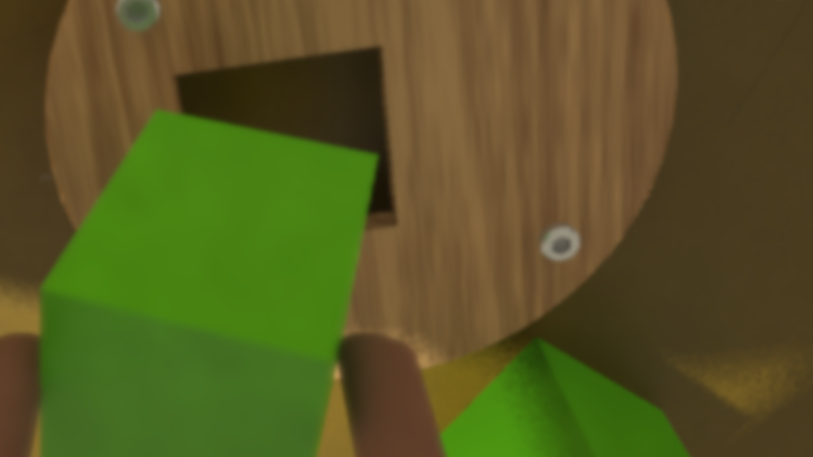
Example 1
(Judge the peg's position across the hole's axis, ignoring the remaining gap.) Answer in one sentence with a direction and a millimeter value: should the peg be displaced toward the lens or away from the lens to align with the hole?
It should be displaced 3.1 mm toward the lens.
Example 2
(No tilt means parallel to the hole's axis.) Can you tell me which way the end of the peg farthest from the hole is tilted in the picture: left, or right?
Left
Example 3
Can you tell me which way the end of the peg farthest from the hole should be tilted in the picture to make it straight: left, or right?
Right
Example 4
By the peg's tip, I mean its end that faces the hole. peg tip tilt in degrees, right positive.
15.7
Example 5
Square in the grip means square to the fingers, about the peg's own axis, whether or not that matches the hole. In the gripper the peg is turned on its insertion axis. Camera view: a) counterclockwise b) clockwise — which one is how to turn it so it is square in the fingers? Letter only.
a
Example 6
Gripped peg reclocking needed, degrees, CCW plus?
+4.4°
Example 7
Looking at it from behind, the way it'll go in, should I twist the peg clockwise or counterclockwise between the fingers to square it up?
counterclockwise
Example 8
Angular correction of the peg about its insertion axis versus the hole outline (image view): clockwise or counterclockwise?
counterclockwise
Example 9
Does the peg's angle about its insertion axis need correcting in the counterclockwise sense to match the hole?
Yes.
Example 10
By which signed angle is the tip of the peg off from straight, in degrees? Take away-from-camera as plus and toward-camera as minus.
-1.8°
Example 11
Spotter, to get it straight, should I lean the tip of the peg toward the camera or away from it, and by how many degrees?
Away from the camera, 1.8°
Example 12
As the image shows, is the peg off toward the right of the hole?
No
